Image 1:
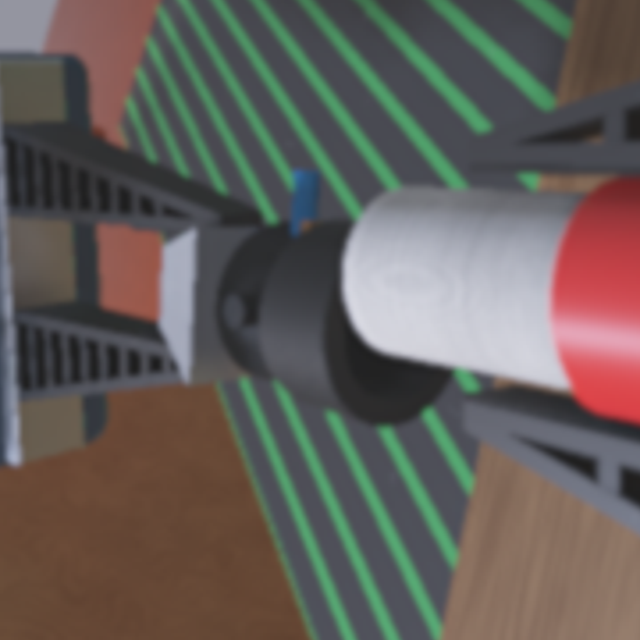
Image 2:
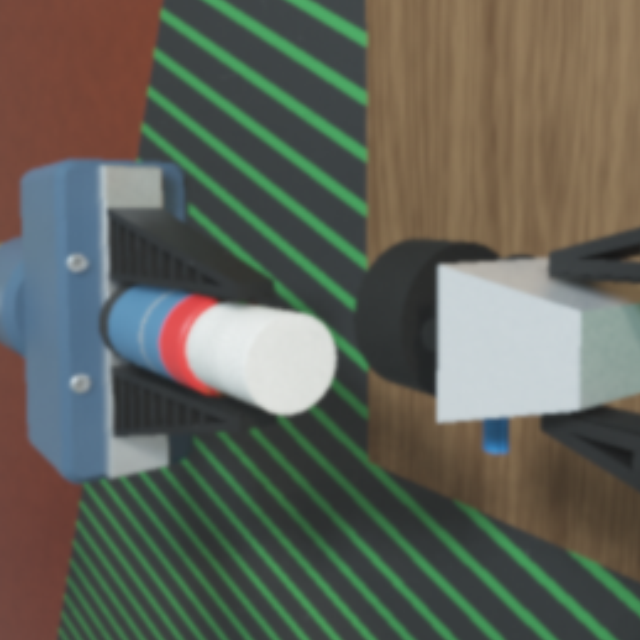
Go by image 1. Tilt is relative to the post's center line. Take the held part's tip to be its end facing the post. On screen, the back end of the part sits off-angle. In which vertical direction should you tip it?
Down
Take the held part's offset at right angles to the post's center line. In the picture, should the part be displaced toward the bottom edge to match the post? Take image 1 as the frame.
No
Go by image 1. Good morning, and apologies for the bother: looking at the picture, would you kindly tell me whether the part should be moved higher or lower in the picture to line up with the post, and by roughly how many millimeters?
Higher, by 7.3 mm
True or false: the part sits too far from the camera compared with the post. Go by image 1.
True
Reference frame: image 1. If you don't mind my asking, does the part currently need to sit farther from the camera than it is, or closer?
closer
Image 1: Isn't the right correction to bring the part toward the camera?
Yes
